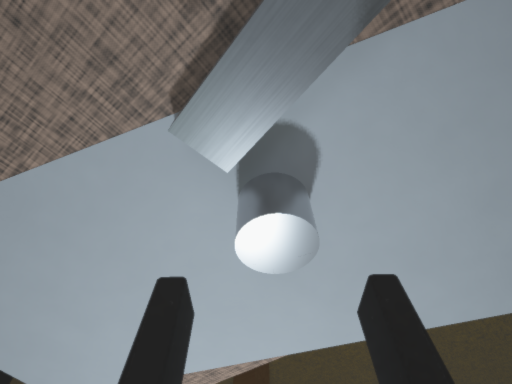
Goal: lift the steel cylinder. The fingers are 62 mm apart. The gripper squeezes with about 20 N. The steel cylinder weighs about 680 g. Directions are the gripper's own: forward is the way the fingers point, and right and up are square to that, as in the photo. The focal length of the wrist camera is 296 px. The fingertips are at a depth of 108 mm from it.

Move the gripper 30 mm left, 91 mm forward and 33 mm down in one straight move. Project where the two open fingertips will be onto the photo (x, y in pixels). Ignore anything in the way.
[176, 210] and [267, 209]

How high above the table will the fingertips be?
12 mm

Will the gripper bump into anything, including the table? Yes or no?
Yes

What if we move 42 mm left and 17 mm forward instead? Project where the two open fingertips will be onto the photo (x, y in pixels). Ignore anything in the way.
[95, 261] and [245, 259]

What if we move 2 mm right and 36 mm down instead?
[206, 346] and [349, 345]
